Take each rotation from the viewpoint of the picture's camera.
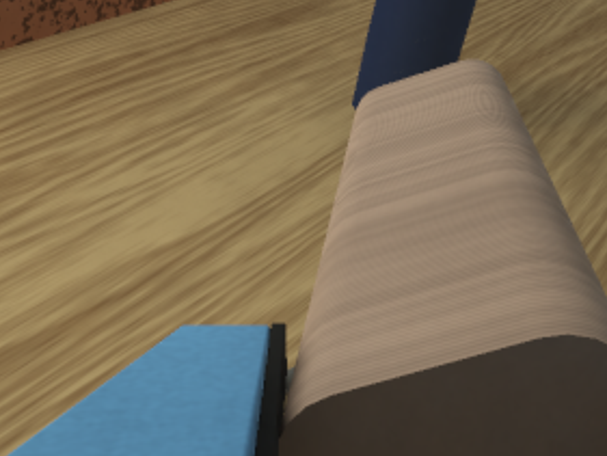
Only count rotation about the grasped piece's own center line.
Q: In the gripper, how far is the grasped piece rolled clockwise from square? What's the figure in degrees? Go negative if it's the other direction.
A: -19
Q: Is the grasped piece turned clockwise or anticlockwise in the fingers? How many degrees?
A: anticlockwise, 19°
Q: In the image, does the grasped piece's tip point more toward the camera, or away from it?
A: away
